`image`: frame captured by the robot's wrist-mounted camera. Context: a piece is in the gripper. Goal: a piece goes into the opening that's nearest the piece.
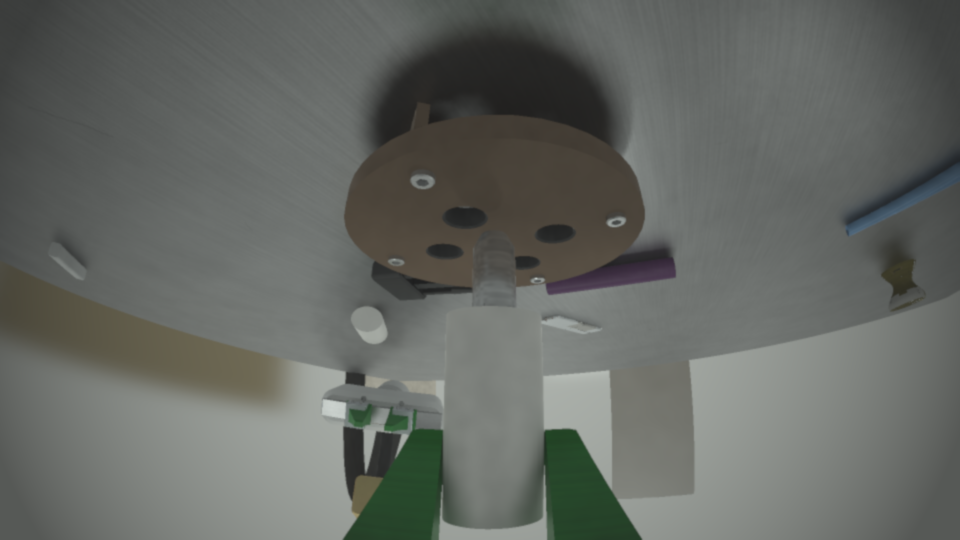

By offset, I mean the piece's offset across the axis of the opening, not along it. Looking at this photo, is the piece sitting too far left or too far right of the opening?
It's sitting too far right.
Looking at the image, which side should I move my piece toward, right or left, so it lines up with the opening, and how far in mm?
Left, 7 mm
